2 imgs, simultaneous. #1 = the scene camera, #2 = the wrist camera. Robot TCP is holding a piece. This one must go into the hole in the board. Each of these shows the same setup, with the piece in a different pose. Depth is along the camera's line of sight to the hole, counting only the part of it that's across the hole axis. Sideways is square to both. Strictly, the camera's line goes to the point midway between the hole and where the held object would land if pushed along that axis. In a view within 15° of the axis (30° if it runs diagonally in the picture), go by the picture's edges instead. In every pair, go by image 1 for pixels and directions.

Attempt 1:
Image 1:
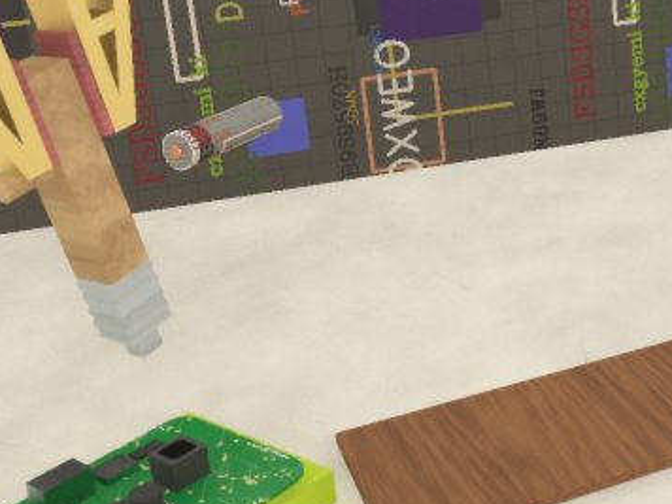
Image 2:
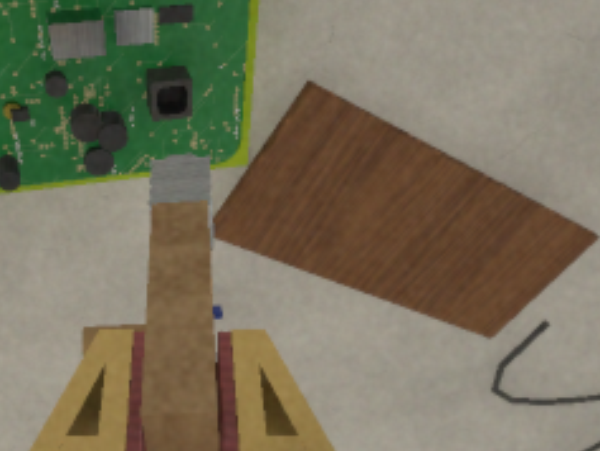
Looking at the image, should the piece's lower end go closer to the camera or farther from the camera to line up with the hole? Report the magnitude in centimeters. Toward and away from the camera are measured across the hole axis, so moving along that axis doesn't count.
0.19 cm farther
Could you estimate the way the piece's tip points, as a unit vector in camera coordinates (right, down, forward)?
[0.19, 0.90, 0.39]

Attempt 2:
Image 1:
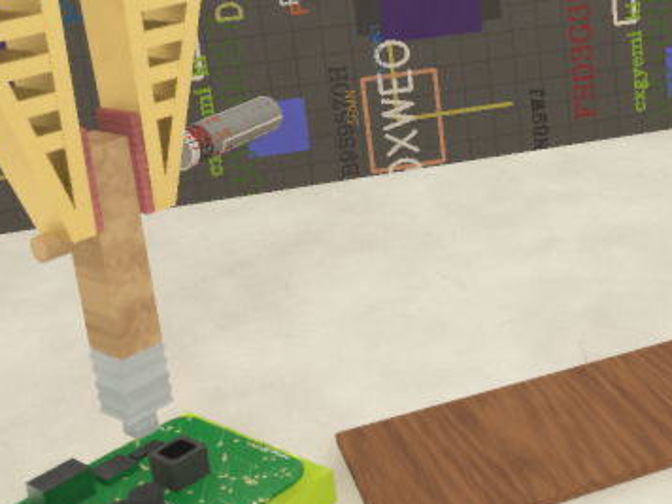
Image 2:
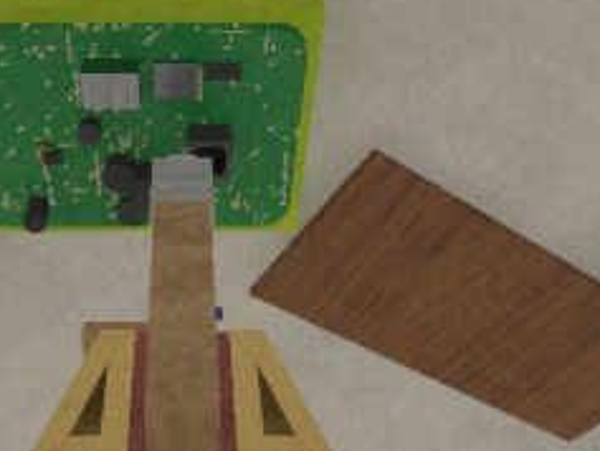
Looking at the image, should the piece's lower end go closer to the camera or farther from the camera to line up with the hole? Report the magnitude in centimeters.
0.02 cm farther
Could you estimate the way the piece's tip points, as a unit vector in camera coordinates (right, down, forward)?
[0.07, 0.97, 0.24]

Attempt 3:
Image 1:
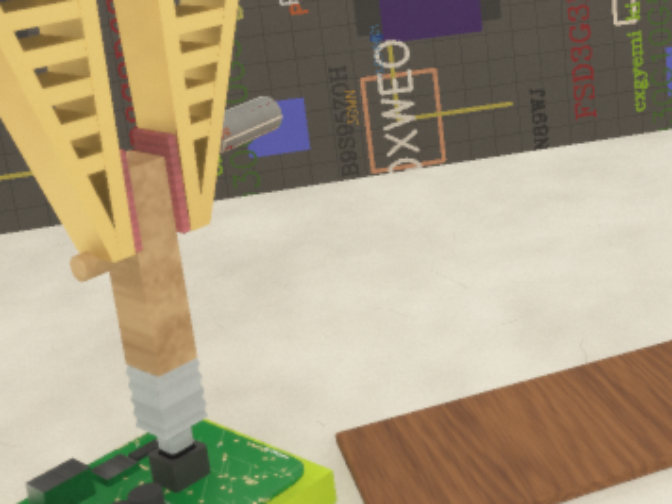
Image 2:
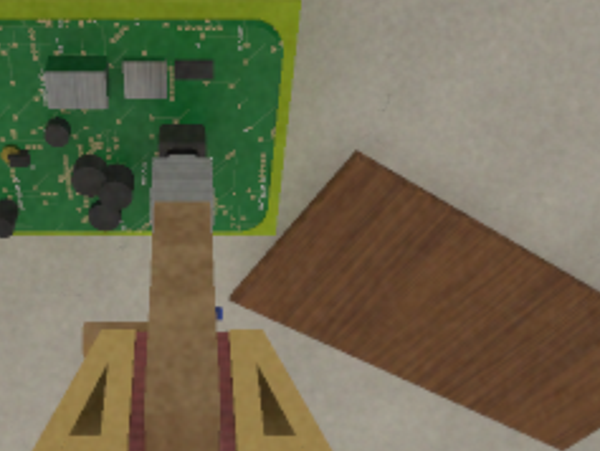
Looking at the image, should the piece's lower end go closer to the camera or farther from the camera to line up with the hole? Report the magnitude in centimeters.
0.00 cm
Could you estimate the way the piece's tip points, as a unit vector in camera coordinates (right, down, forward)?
[0.07, 0.97, 0.24]

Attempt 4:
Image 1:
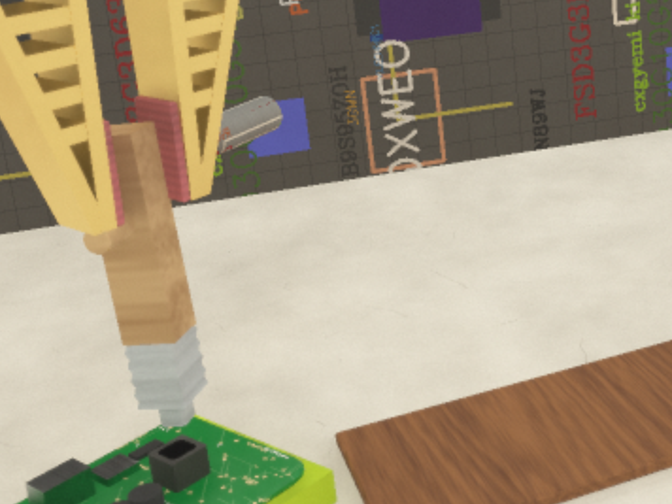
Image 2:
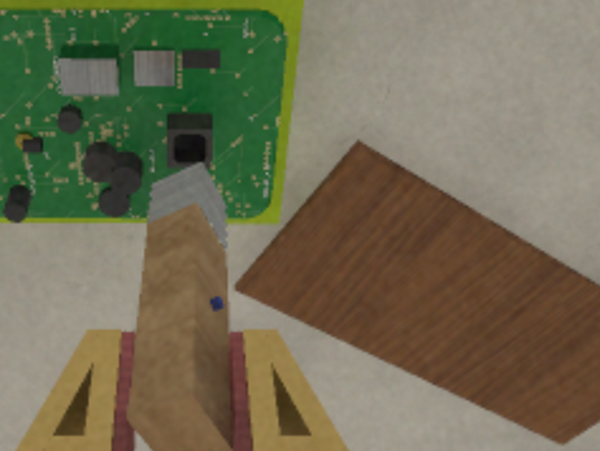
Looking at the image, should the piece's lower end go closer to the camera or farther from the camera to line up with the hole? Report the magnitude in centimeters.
0.22 cm farther
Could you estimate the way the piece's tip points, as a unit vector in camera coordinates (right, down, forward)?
[0.12, 0.97, 0.22]

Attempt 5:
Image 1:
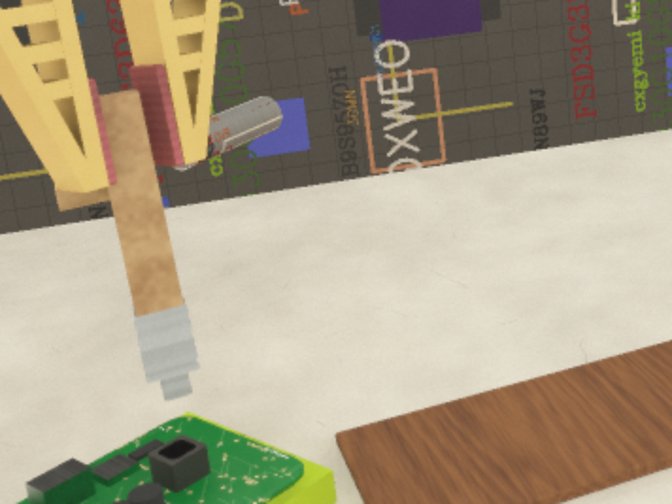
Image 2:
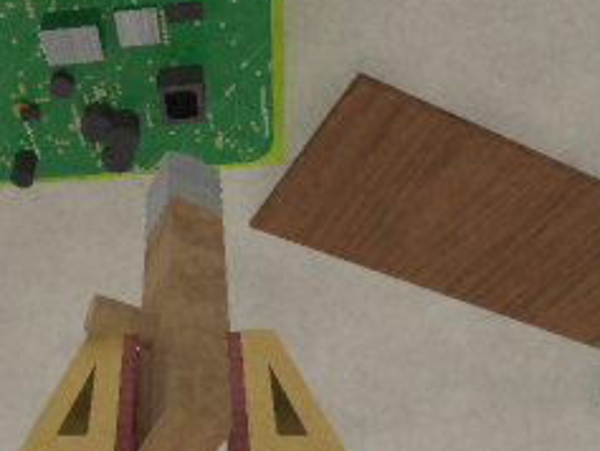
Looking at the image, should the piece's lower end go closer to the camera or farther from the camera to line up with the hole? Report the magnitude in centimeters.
0.32 cm farther
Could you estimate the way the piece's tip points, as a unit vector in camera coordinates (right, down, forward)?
[0.16, 0.98, 0.14]
